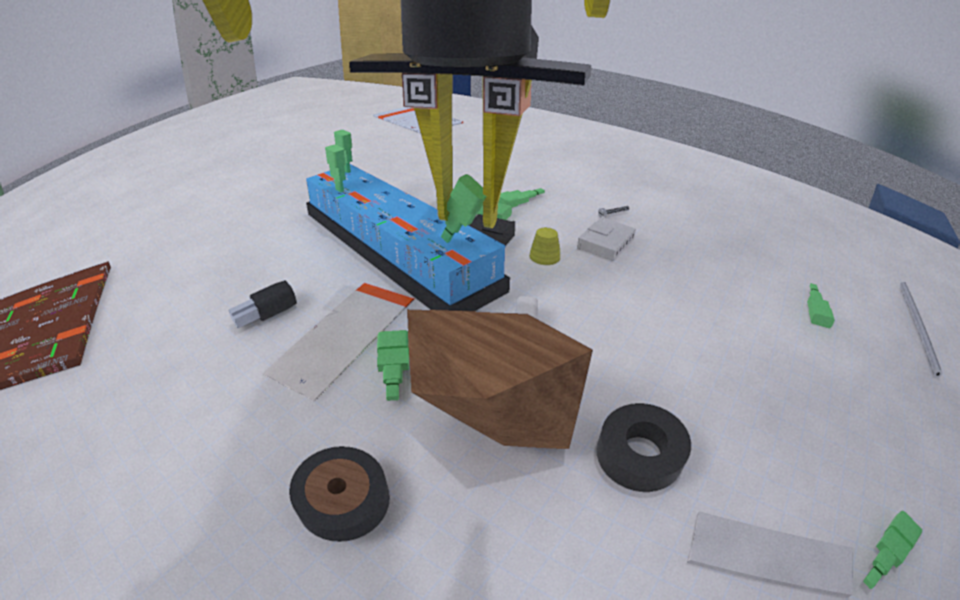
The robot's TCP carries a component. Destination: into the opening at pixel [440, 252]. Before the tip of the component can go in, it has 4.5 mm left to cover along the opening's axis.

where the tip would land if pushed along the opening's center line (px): (445, 245)
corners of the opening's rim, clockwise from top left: (434, 251), (439, 249), (446, 254), (441, 256)
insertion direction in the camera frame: [0.00, 0.80, 0.60]

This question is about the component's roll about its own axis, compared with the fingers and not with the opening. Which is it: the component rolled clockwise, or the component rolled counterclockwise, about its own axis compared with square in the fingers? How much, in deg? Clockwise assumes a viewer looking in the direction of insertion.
Can't tell exactly from this view: somewhere between 37.0 deg clockwise and 4.0 deg counterclockwise. A closer look or another angle would help.

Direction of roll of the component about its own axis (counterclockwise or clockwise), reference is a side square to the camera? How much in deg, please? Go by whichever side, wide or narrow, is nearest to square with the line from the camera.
Can't tell exactly from this view: somewhere between 29.0 deg clockwise and 13.0 deg counterclockwise. I'd look again from closer, or from another side.
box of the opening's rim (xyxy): [434, 249, 446, 256]
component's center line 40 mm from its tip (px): (472, 189)
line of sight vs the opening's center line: 58.6 deg

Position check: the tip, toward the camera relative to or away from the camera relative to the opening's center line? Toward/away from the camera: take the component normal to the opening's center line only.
away

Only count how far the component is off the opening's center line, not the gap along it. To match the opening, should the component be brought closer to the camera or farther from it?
Closer
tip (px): (445, 238)
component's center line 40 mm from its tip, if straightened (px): (443, 170)

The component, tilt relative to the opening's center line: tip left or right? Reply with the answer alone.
left

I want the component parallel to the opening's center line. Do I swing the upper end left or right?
left

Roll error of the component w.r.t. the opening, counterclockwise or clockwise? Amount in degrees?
Hard to tell from this view: probably between 18.0 deg clockwise and 24.0 deg counterclockwise. I'd look again from closer, or from another side.

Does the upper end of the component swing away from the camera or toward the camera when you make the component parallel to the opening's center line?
away

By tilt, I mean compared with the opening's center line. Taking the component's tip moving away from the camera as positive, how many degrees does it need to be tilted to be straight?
-21.5°
